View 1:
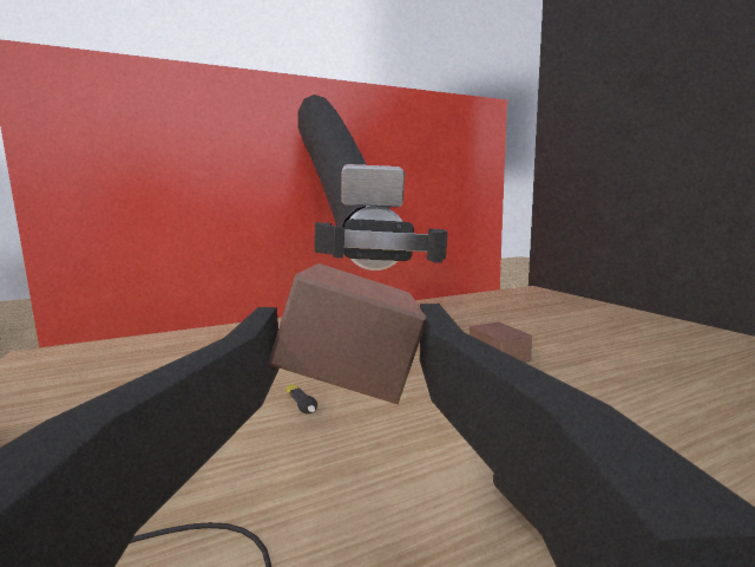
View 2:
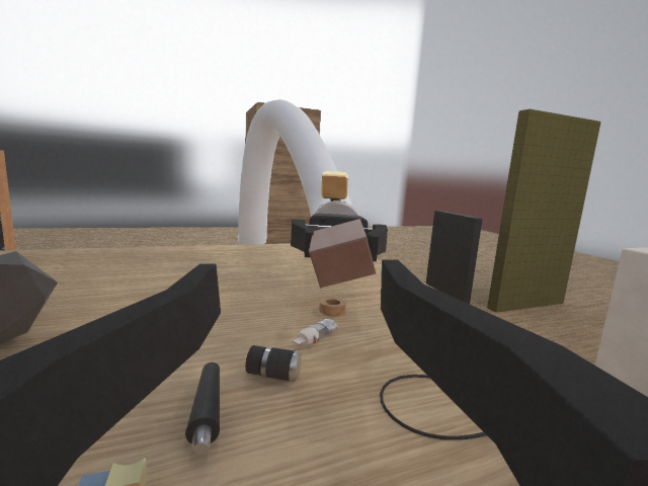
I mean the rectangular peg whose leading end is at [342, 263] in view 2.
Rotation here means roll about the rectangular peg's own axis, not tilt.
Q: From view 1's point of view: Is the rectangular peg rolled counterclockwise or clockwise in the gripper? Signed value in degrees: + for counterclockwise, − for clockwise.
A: -19
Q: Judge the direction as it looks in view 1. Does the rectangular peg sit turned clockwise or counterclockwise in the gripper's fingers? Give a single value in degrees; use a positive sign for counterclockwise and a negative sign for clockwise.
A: -19
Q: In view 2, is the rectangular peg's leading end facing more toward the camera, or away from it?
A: Toward
